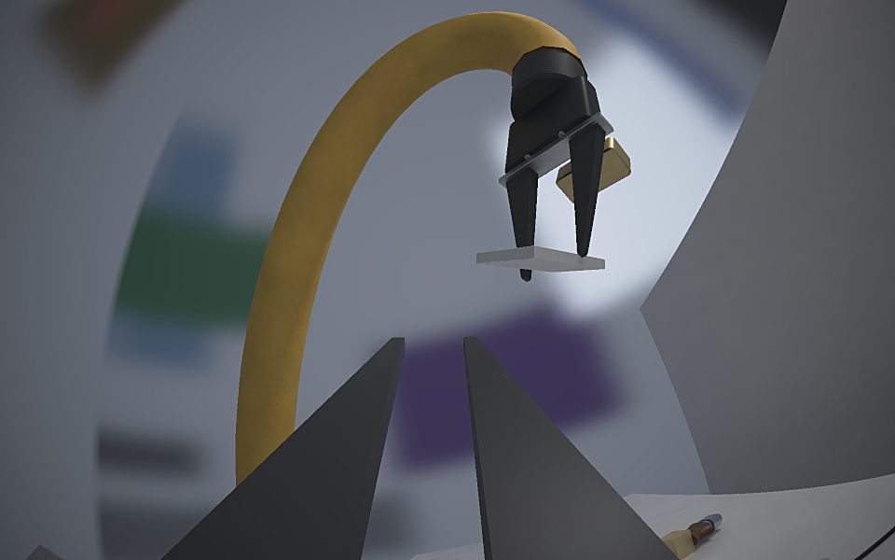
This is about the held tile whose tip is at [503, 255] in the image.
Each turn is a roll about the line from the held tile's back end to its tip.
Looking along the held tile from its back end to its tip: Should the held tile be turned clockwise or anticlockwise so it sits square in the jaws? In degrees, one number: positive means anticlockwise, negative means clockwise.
-17
